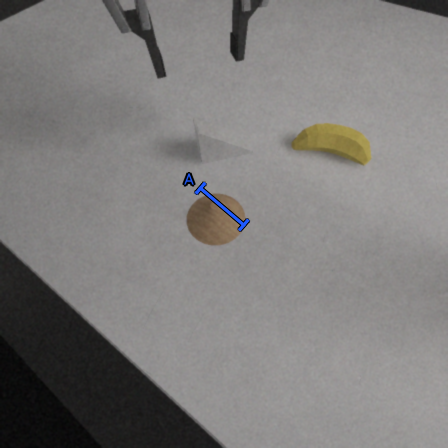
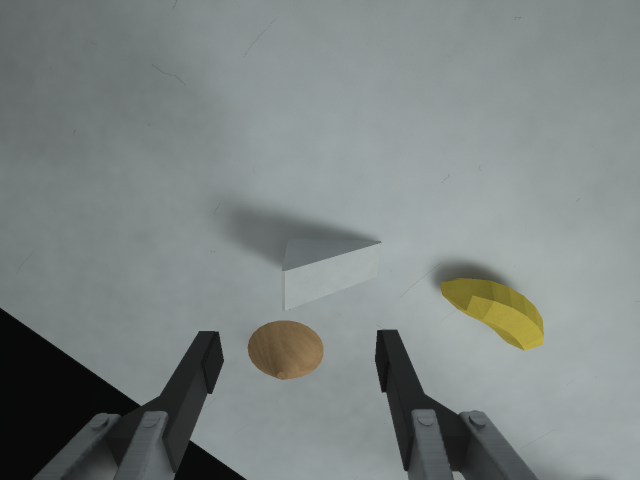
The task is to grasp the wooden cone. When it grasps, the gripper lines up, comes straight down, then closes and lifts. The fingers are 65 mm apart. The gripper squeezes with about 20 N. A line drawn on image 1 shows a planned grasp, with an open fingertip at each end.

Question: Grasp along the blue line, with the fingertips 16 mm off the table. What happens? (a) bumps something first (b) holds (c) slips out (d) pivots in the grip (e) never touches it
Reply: c
